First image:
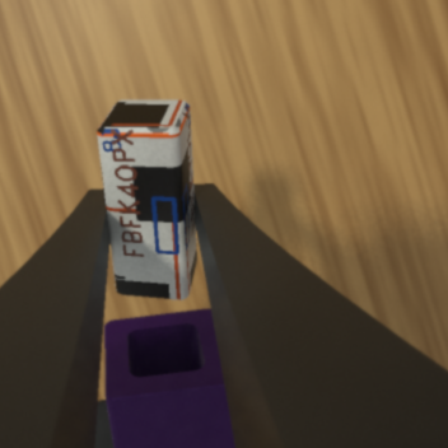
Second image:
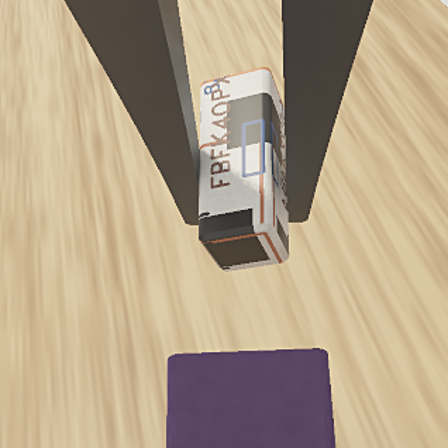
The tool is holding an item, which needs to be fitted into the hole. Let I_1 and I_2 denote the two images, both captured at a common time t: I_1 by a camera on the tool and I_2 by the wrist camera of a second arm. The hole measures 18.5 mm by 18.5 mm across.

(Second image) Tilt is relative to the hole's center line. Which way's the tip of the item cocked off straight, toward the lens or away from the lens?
Away

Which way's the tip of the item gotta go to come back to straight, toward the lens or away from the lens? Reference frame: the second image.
Toward

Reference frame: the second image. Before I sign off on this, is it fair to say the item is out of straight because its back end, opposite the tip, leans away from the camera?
No

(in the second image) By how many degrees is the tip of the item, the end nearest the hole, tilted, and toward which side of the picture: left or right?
2° to the left

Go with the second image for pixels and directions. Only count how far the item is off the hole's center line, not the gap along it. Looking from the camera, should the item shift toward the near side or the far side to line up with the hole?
Far side

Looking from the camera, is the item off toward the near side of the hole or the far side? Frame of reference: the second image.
Near side
